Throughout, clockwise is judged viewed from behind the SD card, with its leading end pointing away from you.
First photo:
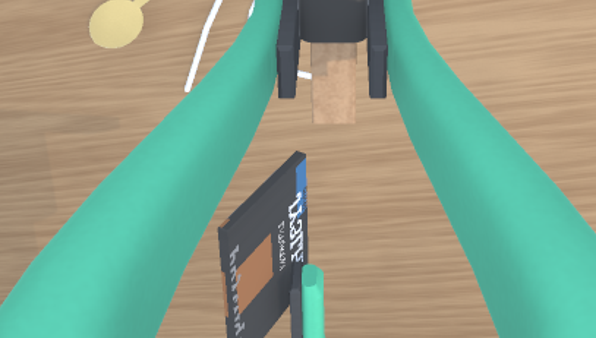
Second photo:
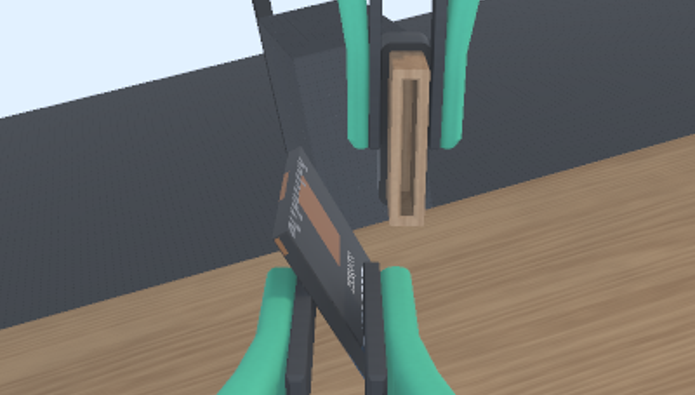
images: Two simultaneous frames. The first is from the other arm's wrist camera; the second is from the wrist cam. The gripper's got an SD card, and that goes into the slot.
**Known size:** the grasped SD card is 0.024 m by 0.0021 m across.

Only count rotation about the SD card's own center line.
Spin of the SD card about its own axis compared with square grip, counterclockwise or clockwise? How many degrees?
29° counterclockwise
